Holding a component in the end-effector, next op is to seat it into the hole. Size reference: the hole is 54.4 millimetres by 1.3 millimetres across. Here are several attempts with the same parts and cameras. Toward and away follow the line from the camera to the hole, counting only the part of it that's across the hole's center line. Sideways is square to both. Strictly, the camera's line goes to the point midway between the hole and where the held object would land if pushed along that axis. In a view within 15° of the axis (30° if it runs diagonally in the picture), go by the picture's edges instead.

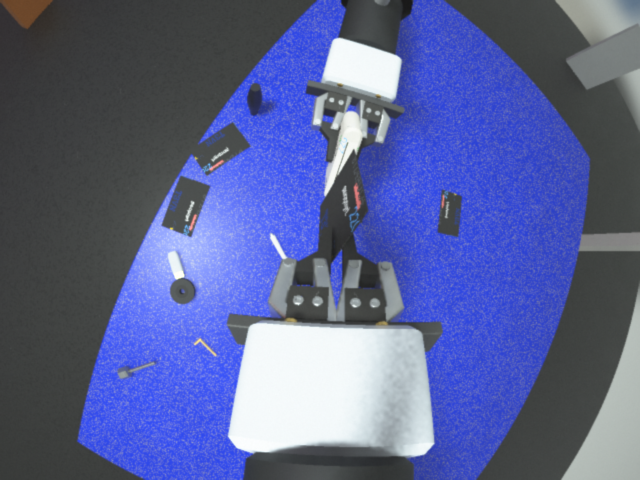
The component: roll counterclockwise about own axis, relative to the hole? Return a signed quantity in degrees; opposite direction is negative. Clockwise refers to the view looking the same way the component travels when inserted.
-12

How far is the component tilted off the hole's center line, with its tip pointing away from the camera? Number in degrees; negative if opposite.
7
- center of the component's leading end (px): [336, 178]

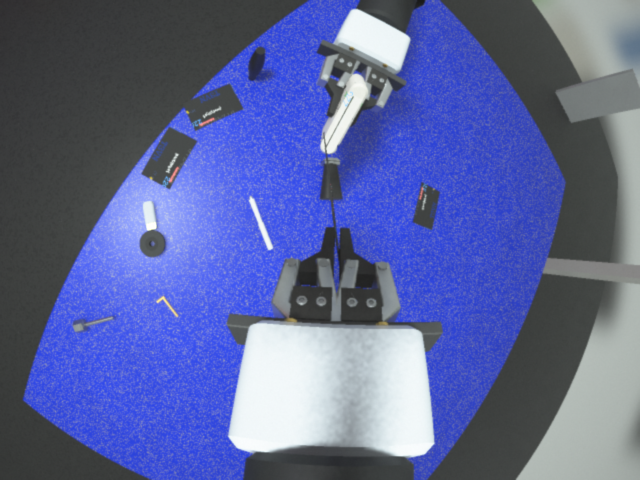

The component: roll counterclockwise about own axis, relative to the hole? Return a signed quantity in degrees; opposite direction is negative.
32

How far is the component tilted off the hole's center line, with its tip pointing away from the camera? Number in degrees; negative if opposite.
-2
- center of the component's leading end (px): [328, 165]

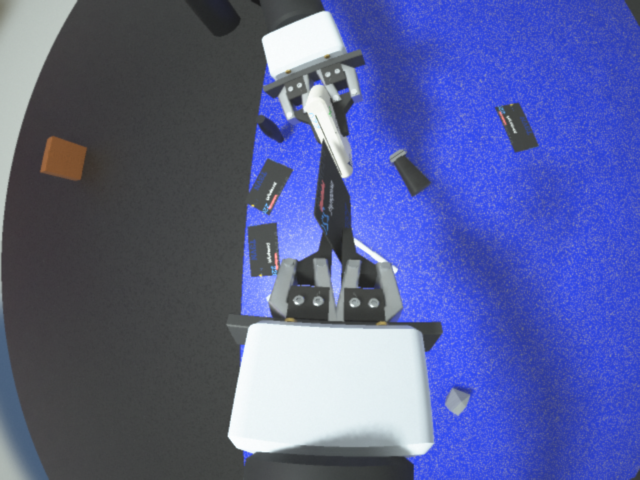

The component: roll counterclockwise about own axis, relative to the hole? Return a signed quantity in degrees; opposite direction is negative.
1

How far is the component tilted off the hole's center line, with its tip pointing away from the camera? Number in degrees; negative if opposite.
1
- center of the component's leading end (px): [337, 169]

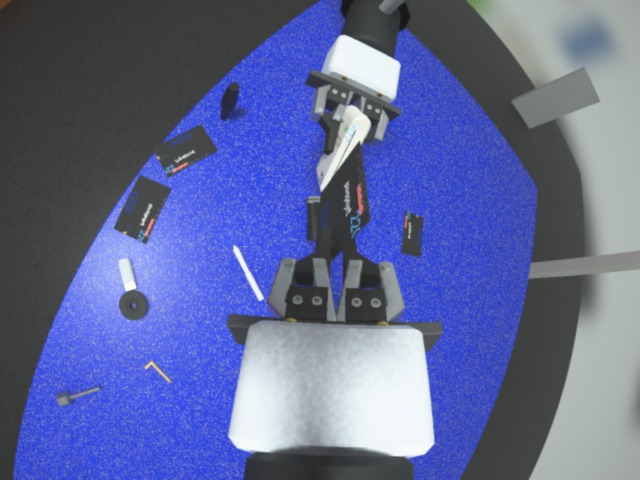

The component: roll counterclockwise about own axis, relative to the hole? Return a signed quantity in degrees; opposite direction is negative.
-6

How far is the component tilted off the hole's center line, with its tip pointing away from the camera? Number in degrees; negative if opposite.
-3
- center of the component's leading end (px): [339, 168]

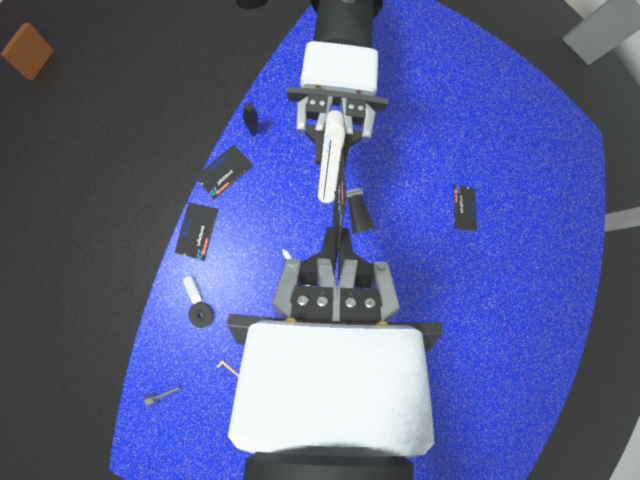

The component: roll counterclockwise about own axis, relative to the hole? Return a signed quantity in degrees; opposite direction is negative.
0

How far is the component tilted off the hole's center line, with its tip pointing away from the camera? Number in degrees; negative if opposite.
5
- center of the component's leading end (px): [337, 180]

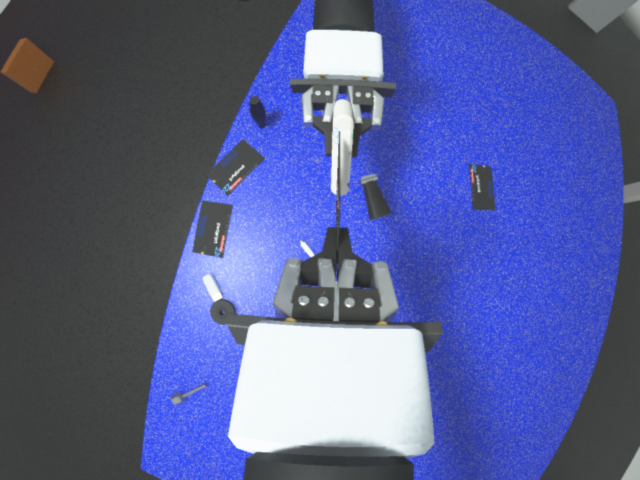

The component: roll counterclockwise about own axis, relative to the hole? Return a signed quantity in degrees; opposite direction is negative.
0

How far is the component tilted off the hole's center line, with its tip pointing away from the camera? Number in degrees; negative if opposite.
0
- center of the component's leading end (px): [338, 168]

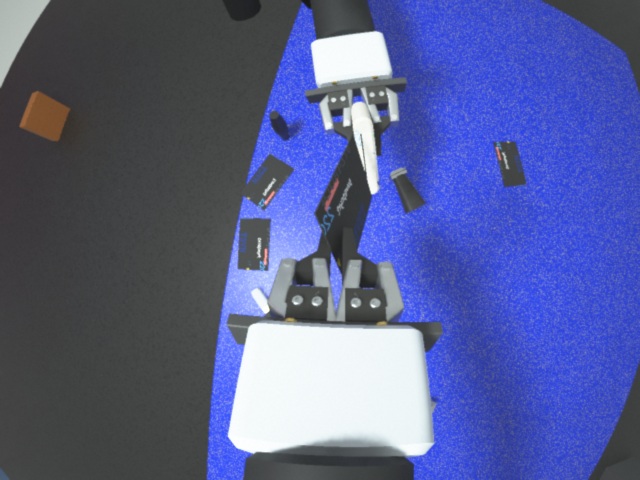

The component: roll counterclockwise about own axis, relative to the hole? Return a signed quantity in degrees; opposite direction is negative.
8
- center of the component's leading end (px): [363, 166]

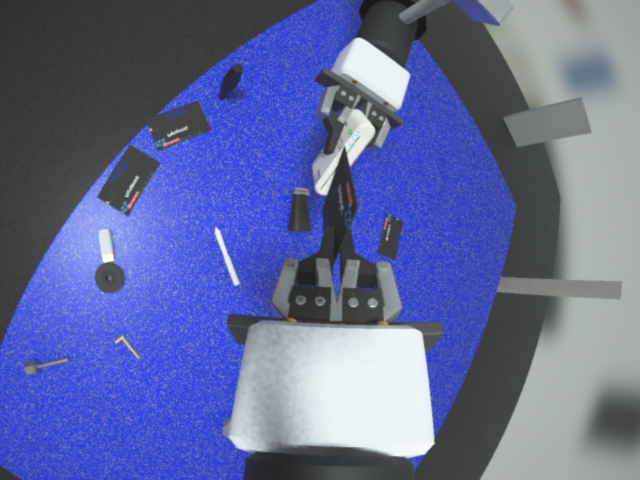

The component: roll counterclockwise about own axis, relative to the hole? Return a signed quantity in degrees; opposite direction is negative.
16

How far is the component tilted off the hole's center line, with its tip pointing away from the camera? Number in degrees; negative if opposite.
5
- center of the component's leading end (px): [333, 177]
